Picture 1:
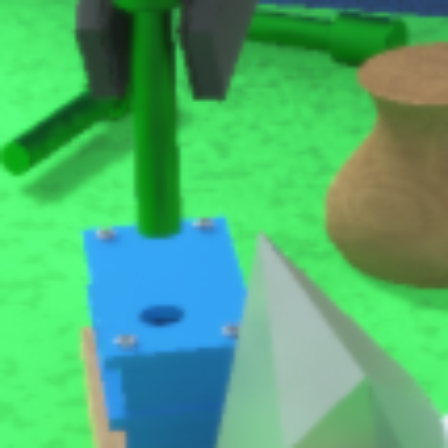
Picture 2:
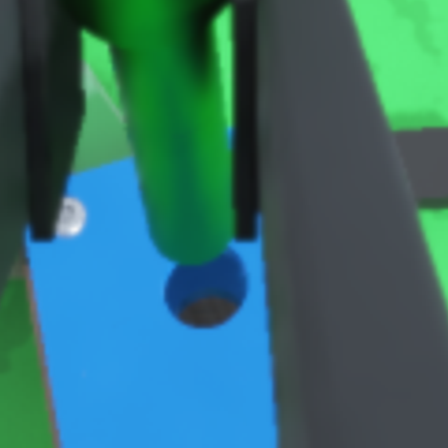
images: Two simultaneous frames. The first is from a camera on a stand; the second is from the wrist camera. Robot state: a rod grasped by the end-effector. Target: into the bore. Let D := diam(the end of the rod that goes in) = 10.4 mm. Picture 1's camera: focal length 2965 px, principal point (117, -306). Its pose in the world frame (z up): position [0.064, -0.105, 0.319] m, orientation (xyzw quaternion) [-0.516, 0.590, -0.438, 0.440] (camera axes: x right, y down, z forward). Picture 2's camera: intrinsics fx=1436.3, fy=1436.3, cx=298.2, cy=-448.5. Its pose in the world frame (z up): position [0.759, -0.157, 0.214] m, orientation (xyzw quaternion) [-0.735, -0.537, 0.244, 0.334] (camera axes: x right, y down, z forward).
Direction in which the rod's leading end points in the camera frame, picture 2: [0.02, 0.73, 0.68]
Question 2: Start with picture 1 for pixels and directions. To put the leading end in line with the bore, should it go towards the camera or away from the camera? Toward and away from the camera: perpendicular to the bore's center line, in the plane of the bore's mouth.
Towards
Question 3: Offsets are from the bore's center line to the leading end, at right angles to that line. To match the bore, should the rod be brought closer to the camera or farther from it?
Closer
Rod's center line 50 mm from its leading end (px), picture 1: (150, 18)
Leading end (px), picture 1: (159, 230)
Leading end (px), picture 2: (192, 218)
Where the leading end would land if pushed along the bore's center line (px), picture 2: (200, 292)
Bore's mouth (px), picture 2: (205, 283)
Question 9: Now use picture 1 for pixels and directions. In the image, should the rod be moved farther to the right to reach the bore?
No
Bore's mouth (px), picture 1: (161, 315)
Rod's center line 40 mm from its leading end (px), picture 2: (163, 43)
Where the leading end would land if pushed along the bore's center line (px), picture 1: (165, 313)
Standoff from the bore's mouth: 20 mm
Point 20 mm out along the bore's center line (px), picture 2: (197, 211)
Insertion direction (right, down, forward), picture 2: [0.00, 0.75, 0.66]
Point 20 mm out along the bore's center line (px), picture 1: (156, 233)
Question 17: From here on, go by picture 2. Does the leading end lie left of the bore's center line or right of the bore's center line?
Left
